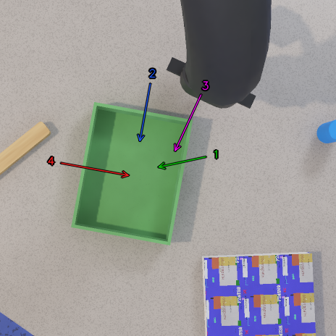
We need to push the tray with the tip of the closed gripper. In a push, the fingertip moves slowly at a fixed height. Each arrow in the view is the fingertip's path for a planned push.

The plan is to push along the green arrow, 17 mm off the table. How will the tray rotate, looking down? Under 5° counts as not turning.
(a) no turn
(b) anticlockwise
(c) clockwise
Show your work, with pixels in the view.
The push goes from (205, 156) to (158, 166).
In the view, it goes mostly left.
The center of mass is at (131, 173).
The push's line passes through the center of mass.
Pushing left, through the center of mass, slides it with almost no turn.
Answer: a
